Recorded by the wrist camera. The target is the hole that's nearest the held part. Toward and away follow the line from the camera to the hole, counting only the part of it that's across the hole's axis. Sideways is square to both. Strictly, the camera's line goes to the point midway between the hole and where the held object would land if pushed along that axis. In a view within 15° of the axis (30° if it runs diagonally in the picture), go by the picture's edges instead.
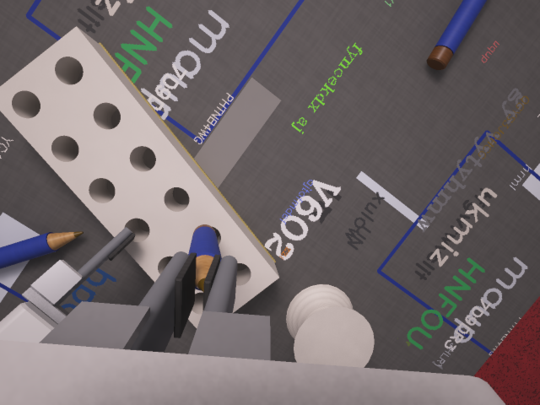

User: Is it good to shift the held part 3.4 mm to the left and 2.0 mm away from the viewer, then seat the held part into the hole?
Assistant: Not yet. That move goes the wrong way. Tilt the held part's tail end 3° to the left and 7° away from the viewer, pivoting on its leading end. Move the held part 3.4 mm to the right and 2.0 mm away from the viewer. Then guide it straight in.
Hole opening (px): (208, 237)
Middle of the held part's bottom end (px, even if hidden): (204, 235)
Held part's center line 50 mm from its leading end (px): (204, 249)
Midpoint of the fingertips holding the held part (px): (204, 279)
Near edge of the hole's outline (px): (212, 226)
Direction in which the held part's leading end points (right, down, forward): [-0.19, -0.05, 0.98]
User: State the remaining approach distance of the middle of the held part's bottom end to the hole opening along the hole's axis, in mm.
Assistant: Unclear at this size: roughly 0 to 24 mm. A closer look would help.
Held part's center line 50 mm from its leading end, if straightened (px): (195, 258)
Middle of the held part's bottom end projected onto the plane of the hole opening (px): (205, 233)
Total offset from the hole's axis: 4.0 mm
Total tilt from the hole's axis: 8°
